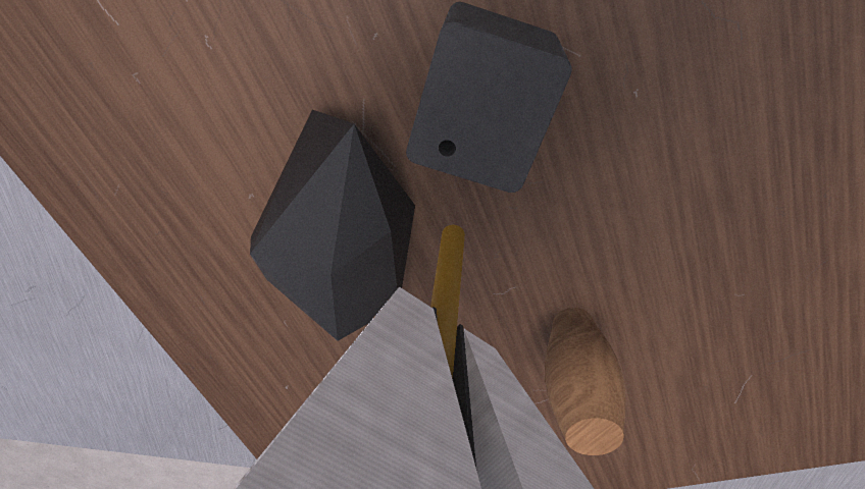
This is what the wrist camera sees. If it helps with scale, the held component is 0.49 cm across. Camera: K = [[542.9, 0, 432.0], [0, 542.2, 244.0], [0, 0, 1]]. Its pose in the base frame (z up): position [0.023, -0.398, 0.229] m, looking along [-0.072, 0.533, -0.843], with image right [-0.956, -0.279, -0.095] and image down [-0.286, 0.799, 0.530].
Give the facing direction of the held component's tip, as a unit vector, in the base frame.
[0.00, 0.00, -1.00]
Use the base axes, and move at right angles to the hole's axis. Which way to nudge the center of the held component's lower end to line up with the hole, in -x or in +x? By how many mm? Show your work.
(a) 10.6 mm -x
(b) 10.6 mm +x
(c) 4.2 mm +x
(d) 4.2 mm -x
Move right ≈ -4.9 mm, along [-0.99, -0.16, 0.00]
Move away from the camera ≈ 4.0 mm, along [-0.16, 0.99, 0.00]
x: -4.9 × -0.99 + 4.0 × -0.16 = 4.2 mm
Final answer: c
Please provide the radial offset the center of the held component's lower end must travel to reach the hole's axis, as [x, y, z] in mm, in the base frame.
[4.2, 4.7, 0.0]
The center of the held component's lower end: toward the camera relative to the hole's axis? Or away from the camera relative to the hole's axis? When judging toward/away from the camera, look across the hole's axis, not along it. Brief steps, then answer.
Tip at [453, 233], hole at [447, 148]
Gap along the axis ≈ 55.3 mm
Pushed straight in, it lands at [465, 138]
Its miss has a component of 12.4 px toward the camera
Scale that way ≈ 3.14 px/mm
Offset = 12.4 / 3.14 = 3.9 mm
Final answer: toward
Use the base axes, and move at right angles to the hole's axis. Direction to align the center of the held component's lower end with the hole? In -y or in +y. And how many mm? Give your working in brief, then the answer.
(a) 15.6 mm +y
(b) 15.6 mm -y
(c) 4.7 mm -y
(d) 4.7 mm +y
Move right ≈ -4.9 mm, along [-0.99, -0.16, 0.00]
Move away from the camera ≈ 4.0 mm, along [-0.16, 0.99, 0.00]
y: -4.9 × -0.16 + 4.0 × 0.99 = 4.7 mm
Final answer: d
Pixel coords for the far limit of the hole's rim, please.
[445, 156]
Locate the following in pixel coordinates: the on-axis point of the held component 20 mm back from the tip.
[446, 289]
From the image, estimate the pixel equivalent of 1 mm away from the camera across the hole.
3.1
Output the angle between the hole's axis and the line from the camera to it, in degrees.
22°
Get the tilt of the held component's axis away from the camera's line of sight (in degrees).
31°
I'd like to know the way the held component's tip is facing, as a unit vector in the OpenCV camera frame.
[0.09, -0.53, 0.84]
